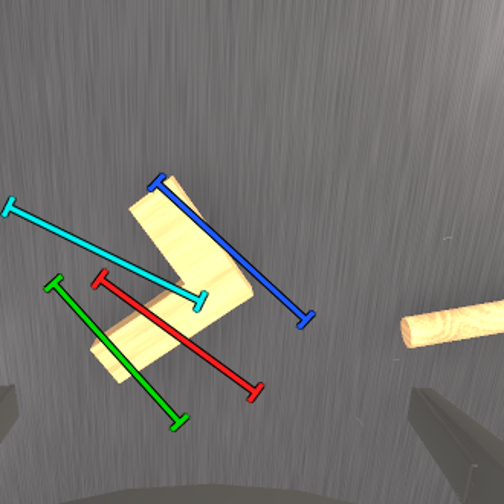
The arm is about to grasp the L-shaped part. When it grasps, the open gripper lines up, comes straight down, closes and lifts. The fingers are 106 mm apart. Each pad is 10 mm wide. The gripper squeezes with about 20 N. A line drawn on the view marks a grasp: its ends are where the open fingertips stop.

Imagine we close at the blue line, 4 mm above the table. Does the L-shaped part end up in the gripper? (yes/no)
no
